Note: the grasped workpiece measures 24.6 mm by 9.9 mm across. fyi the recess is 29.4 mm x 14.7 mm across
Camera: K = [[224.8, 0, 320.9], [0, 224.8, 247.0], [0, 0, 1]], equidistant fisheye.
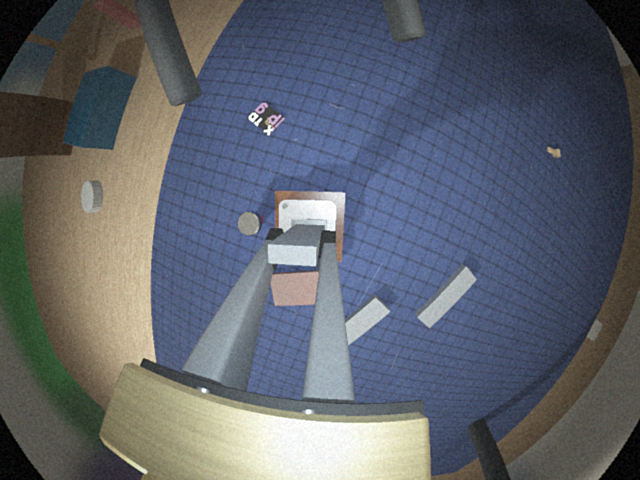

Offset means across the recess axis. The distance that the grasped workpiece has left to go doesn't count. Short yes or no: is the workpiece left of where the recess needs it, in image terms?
No
